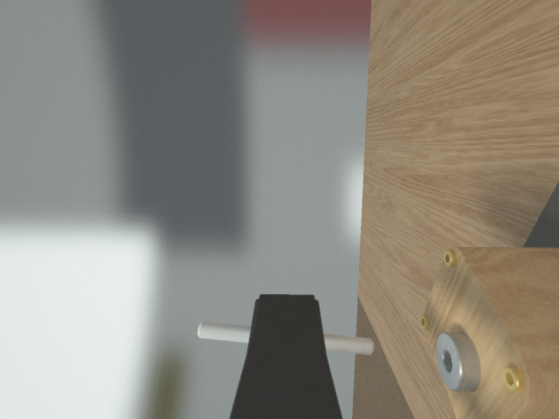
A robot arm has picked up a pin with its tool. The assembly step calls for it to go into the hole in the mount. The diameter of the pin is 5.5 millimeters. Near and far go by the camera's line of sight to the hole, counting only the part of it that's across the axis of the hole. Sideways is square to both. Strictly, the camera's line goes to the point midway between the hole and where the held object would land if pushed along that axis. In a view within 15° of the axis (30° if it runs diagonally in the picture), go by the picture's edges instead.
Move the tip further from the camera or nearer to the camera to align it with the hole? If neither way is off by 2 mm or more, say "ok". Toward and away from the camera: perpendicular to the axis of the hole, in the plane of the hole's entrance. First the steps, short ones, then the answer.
Tip at (372, 346), hole at (447, 360)
Gap along the axis ≈ 23.0 mm
Pushed straight in, it lands at (439, 348)
Its miss has a component of 5.5 px further from the camera
Scale that way ≈ 1.23 px/mm
Offset = 5.5 / 1.23 = 4.5 mm
Answer: nearer

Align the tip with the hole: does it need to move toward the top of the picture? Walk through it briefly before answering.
Tip at (372, 346), hole at (447, 360)
Gap along the axis ≈ 23.0 mm
Pushed straight in, it lands at (439, 348)
Its miss has a component of 12.8 px toward the top of the picture
Scale that way ≈ 3.23 px/mm
Offset = 12.8 / 3.23 = 4.0 mm
Answer: no

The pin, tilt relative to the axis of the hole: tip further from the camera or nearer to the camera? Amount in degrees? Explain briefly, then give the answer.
If it were straight, the pin would be seen about 77° from end-on
It's seen about 74° from end-on
Its rear end leans 77 - 74 = 3° nearer to the camera, so its tip points further from the camera
Answer: 3 degrees further

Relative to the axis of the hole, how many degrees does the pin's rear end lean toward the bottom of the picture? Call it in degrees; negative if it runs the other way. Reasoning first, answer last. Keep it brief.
Tip at (372, 346)
50 mm back along its center line: (229, 332)
If it were straight, that would be at (229, 344)
The difference has a component of 11.8 px toward the top of the picture
At about 3.06 px/mm, that's 11.8 / 3.06 = 3.9 mm
Its rear end leans asin(3.9 / 50) = 4° that way, so its tip points toward the bottom of the picture
Answer: -4
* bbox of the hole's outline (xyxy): [442, 350, 451, 371]
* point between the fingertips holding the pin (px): (286, 330)
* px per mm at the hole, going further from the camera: 1.3
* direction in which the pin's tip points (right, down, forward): [0.99, 0.10, 0.01]
